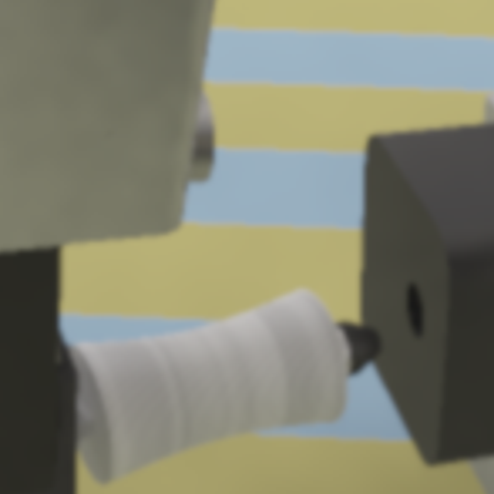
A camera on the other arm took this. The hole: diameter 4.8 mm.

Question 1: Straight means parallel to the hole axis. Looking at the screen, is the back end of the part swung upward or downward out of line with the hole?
downward

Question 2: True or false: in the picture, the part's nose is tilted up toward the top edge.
True

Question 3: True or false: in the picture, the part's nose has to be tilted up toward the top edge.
False

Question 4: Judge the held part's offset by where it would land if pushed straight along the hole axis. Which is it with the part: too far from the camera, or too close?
Too close to the camera, 1 mm.

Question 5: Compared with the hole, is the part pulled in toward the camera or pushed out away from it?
Pulled in

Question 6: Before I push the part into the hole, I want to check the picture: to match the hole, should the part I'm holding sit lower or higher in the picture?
higher

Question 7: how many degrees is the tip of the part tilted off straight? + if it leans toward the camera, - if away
-12°

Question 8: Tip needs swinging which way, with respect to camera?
Toward the camera.

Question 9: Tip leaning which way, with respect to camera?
Away from the camera.
